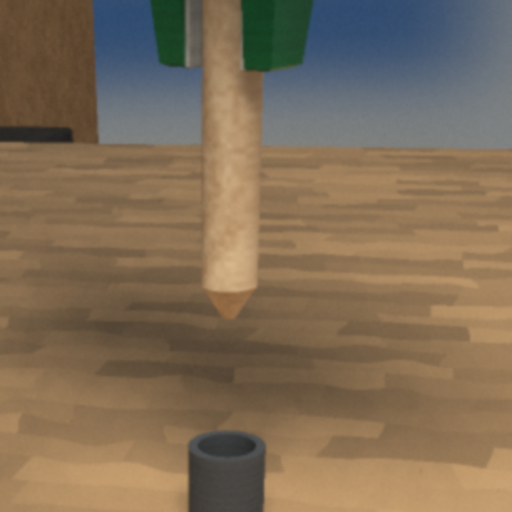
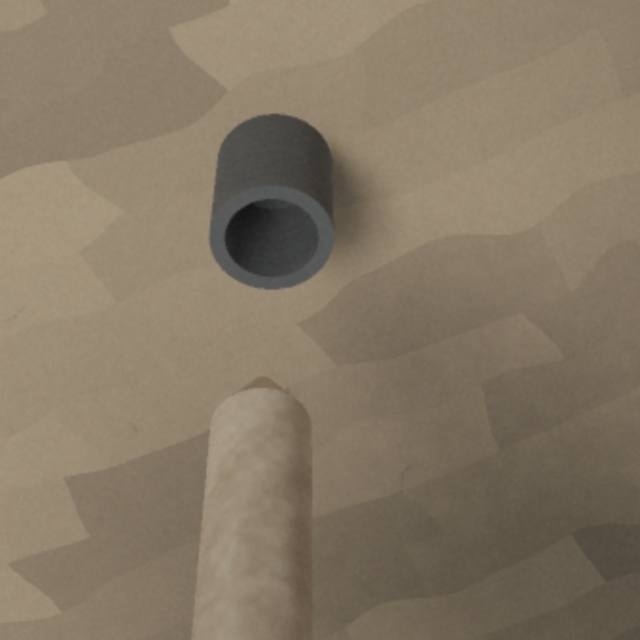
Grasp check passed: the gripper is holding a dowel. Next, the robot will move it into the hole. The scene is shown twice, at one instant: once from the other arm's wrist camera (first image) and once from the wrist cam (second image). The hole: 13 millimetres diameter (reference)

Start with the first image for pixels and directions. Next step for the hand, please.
It's lined up and straight, so push it straight in.
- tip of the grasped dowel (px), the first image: (228, 317)
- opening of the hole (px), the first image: (226, 445)
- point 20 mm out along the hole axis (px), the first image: (228, 358)
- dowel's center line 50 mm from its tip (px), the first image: (232, 54)
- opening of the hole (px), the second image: (271, 238)
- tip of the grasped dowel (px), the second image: (263, 385)
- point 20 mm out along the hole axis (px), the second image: (267, 335)
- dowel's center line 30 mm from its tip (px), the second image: (254, 601)
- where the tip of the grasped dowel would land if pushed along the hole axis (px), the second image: (269, 236)
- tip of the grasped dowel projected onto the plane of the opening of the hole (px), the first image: (226, 446)
